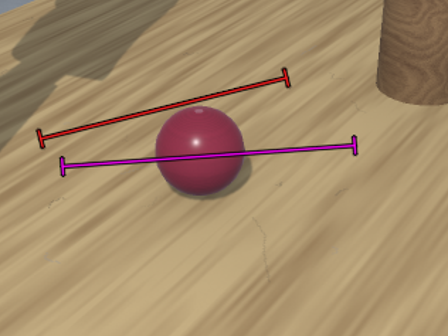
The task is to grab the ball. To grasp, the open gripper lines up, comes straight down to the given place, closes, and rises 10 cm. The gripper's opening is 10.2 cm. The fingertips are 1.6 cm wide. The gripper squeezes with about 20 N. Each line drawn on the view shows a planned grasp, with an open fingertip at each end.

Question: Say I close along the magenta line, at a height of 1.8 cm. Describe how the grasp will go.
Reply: It's held firmly, and lifts cleanly.
